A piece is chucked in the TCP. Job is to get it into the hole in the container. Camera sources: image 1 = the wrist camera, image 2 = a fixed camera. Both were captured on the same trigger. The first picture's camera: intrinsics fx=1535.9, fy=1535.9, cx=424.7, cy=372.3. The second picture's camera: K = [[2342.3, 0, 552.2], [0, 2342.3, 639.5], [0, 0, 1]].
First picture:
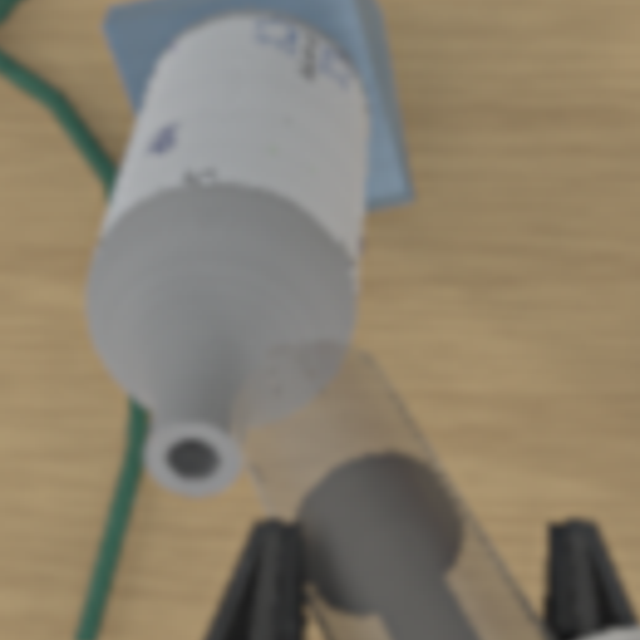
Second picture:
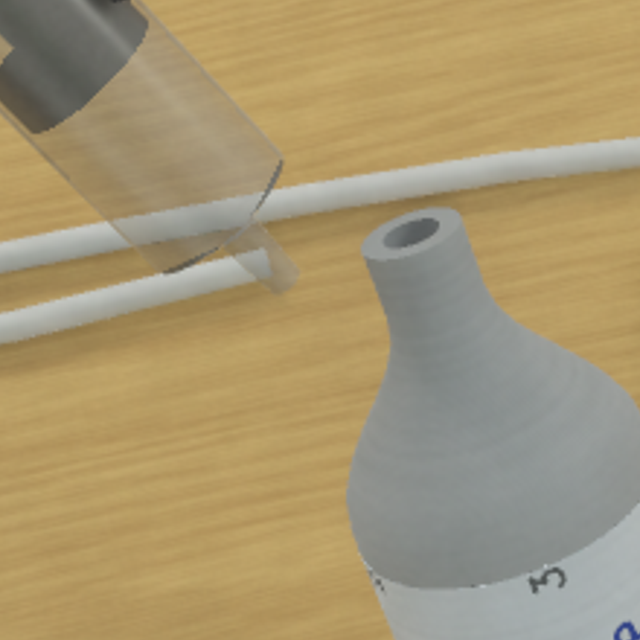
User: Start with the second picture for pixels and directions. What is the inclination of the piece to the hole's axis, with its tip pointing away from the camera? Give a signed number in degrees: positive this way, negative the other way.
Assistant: 0
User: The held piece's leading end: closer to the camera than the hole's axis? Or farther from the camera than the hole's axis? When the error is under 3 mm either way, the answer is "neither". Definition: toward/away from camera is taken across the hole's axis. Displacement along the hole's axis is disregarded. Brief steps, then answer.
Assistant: The second picture: tip at (286,282), hole at (410,233)
The first picture: tip at (282,358), hole at (193,460)
Let g be the gap along the axis, d the offset away from the second picture's camera, and s the offset to the right in the second picture
s ≈ -16.5 mm
In the second picture it looks -0.5 mm out along the axis: 0.93 g + 0.38 d + 0.01 s = -0.5
In the first picture it looks -14.6 mm out along the axis: 0.65 g + 0.72 d + 0.23 s = -14.6
Solving: g = 9.1 mm, d = -23.3 mm
Final answer: closer
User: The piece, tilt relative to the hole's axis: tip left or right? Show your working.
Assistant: Tip at (286,282)
30 mm back along its center line: (109,97)
If it were straight, that would be at (192,47)
The difference has a component of 96.3 px left
At about 8.97 px/mm, that's 96.3 / 8.97 = 10.7 mm
Its rear end leans asin(10.7 / 30) = 21° that way, so its tip points right
Final answer: right
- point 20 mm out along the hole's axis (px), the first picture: (174,558)
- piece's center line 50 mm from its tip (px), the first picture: (422,617)
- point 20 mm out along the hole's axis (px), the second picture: (359,90)
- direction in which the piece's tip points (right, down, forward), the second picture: [0.60, 0.61, 0.51]
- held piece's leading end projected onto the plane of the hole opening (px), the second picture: (313,348)
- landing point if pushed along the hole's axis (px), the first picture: (287,318)
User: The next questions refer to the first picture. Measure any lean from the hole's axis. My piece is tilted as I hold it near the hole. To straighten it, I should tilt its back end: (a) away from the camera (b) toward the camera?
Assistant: a
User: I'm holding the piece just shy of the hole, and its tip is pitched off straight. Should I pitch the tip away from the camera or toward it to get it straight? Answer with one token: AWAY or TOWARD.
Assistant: TOWARD
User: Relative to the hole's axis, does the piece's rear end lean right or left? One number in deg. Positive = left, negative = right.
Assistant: -20
